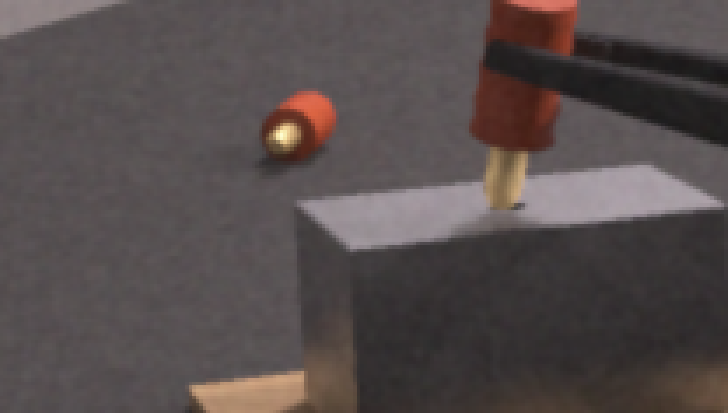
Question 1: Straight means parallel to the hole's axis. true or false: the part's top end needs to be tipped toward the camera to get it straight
false

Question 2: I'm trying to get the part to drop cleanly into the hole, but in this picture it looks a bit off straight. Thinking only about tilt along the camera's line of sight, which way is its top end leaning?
Toward the camera

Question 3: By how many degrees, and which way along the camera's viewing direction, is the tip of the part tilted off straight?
12° away from the camera

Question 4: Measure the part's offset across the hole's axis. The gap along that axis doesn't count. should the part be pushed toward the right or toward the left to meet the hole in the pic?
toward the right

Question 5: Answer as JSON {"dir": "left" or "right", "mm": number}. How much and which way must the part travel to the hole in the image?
{"dir": "right", "mm": 1.5}

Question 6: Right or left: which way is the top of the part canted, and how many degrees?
Right, 11 degrees

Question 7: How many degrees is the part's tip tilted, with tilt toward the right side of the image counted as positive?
-11°

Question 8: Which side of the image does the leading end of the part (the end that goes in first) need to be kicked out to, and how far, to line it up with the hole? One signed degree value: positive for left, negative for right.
-11°
